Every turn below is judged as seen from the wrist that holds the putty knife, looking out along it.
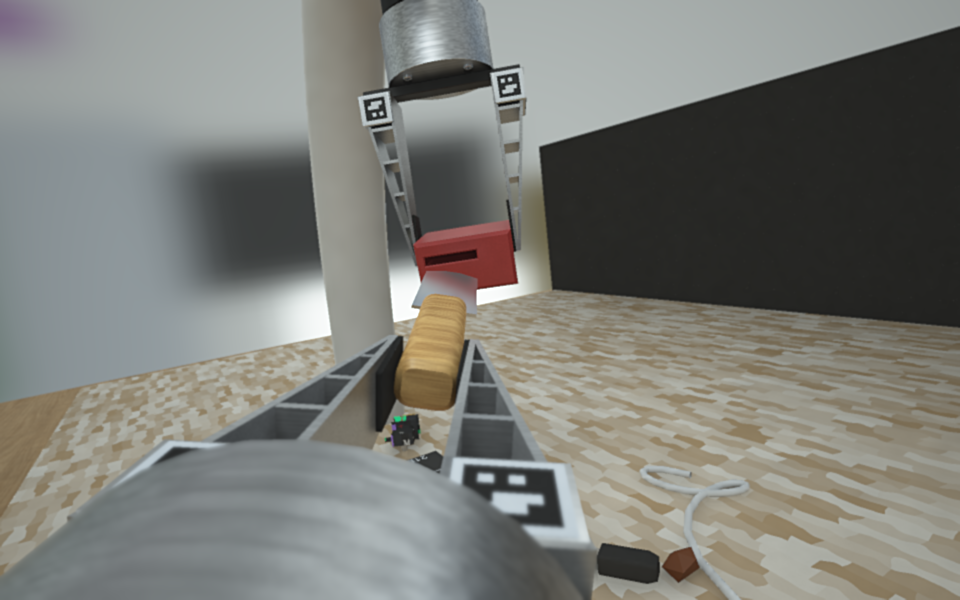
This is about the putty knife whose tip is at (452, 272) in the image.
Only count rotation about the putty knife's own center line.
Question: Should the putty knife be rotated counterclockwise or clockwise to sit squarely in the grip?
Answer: counterclockwise

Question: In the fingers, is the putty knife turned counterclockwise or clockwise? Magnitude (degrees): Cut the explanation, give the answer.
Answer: clockwise, 6 degrees
